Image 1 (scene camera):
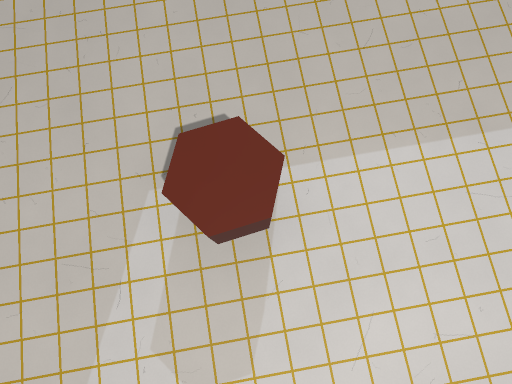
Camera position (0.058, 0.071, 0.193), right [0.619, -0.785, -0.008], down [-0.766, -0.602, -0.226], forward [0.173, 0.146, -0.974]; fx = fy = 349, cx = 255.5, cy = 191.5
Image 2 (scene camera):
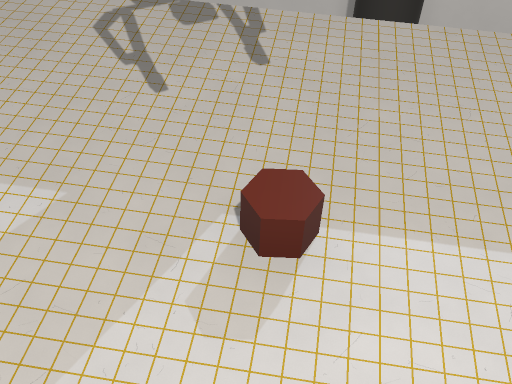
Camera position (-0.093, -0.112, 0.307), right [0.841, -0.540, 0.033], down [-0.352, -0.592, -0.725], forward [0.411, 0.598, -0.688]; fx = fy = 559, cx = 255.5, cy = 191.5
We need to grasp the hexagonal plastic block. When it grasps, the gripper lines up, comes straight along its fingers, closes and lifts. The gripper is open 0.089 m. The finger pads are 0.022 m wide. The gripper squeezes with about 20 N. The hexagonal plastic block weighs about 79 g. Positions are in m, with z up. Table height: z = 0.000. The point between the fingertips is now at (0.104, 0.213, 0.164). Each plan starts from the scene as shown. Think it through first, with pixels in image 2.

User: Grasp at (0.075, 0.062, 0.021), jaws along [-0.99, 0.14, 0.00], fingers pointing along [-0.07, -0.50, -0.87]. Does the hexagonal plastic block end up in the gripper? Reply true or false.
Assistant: Open fingertips: (252, 282) and (369, 241)
Their height above the table: 0.021 m
Way in: clear.
The fingers overlap it by 0.027 m from their tips.
They meet a corner or a slope.
That's too steep for friction to hold.
Answer: false

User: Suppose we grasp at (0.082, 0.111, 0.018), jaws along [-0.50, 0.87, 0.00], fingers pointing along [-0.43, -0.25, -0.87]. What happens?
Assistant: Open fingertips: (226, 193) and (337, 236)
Their height above the table: 0.018 m
Way in: clear.
The fingers overlap it by 0.030 m from their tips.
Width at the pads: 0.052 m
Once gripped, the pads press on it head-on.
Weight: about 79 g
Center of mass: (281, 212)
The pads can hold that.
Answer: It's held firmly, and lifts cleanly.
